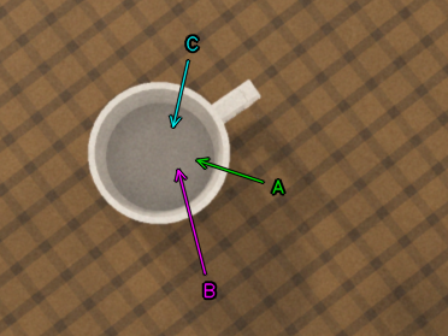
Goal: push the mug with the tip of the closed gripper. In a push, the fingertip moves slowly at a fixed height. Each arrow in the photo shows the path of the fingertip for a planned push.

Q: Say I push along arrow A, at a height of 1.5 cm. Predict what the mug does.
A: It slides along with almost no turn.
